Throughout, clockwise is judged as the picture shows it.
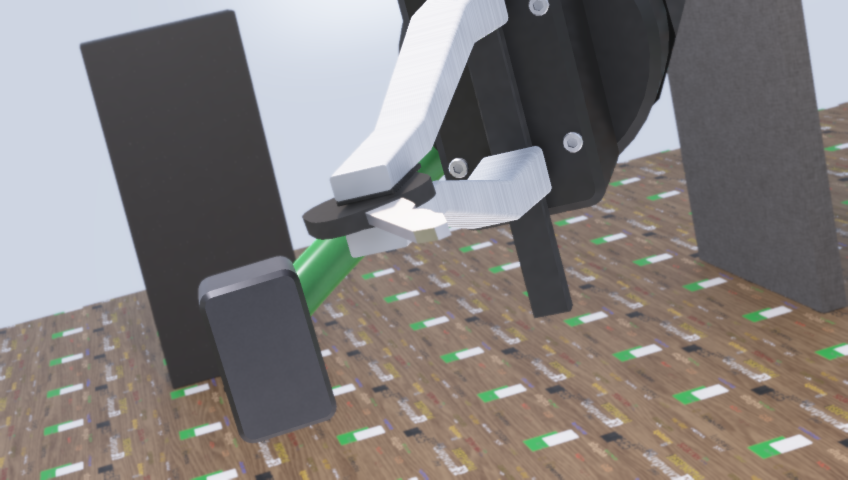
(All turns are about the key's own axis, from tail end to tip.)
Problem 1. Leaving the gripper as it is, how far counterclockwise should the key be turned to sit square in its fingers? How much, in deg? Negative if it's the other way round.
-4
